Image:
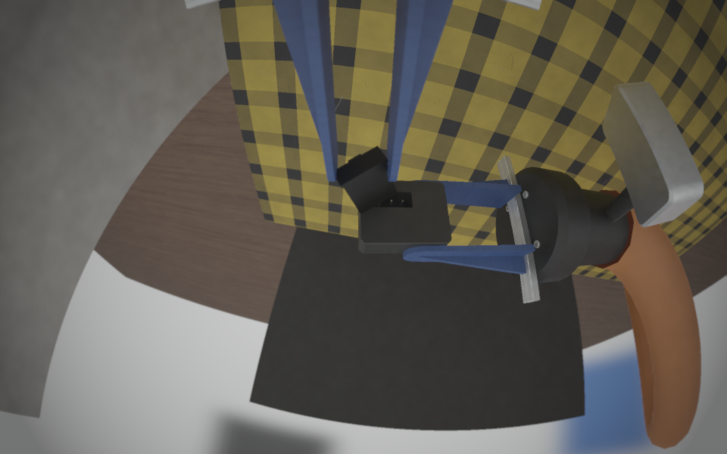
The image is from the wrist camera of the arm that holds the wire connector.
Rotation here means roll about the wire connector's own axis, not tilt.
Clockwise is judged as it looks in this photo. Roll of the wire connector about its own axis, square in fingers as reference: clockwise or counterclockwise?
Counterclockwise
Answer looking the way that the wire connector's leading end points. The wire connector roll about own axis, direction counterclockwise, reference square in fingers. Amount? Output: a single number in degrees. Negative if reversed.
26.5
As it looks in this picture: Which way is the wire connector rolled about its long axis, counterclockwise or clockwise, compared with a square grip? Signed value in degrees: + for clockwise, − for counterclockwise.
-26.5
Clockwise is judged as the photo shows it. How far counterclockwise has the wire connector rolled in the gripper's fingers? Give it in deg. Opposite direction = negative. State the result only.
26.5
